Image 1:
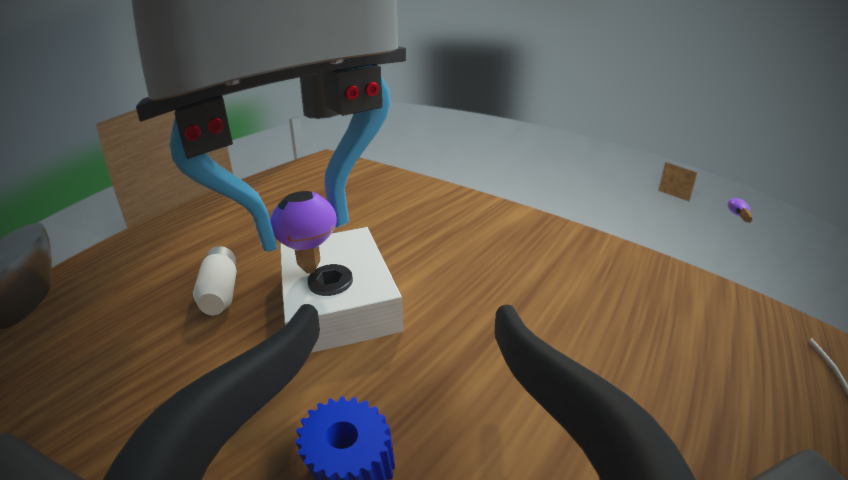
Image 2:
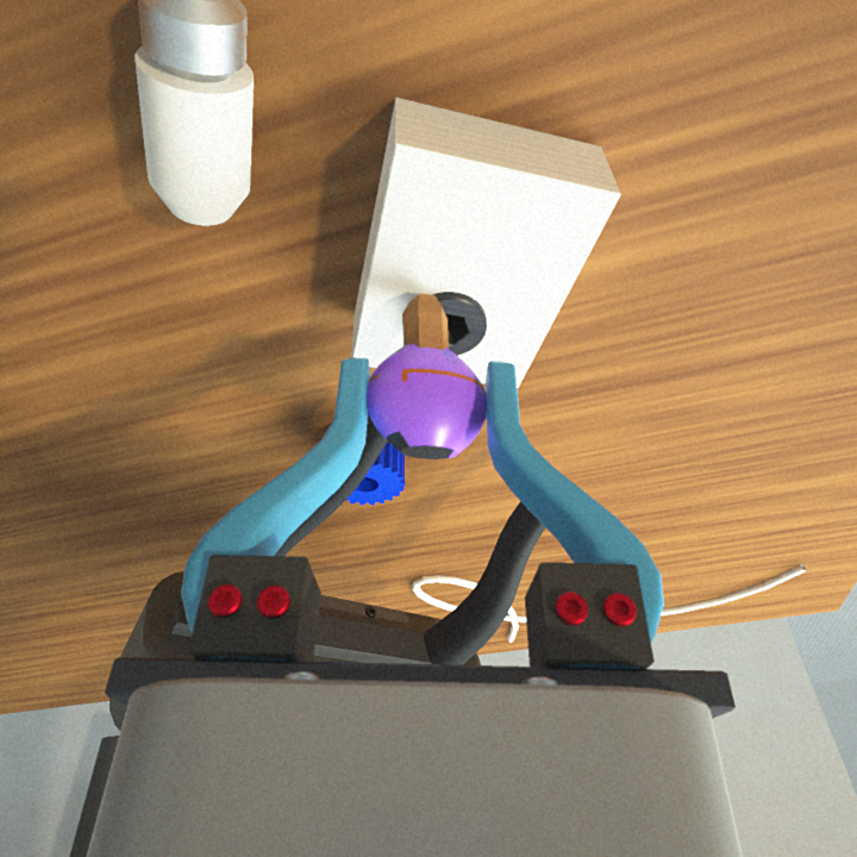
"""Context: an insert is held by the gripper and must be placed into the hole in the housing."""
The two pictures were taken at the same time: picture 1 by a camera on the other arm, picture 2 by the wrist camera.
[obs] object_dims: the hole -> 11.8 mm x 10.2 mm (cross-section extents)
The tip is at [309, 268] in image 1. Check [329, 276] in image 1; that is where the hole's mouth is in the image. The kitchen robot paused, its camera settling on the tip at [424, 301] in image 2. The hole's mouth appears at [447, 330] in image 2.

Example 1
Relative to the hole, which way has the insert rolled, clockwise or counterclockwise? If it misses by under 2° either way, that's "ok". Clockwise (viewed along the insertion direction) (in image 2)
ok

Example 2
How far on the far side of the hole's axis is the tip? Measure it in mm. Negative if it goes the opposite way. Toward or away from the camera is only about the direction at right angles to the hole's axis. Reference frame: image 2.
-11

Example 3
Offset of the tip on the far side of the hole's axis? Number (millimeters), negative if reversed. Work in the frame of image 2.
-11

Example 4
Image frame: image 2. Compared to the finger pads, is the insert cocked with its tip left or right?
left

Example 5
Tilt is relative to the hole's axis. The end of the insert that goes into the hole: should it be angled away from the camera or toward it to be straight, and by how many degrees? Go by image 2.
Away from the camera, 12°

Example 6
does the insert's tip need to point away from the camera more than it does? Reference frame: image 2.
yes

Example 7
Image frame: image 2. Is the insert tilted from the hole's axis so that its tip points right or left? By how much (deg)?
right, 1°
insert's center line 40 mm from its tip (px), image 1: [300, 198]
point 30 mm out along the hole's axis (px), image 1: [319, 218]
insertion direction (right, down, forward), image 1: [0.01, 0.85, 0.52]
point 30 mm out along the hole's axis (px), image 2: [453, 417]
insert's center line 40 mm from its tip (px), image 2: [429, 447]
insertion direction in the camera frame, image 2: [-0.03, -0.79, 0.62]
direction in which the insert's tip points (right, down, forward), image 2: [-0.03, -0.90, 0.44]
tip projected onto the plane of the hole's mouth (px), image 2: [424, 299]
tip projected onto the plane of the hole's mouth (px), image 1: [310, 269]
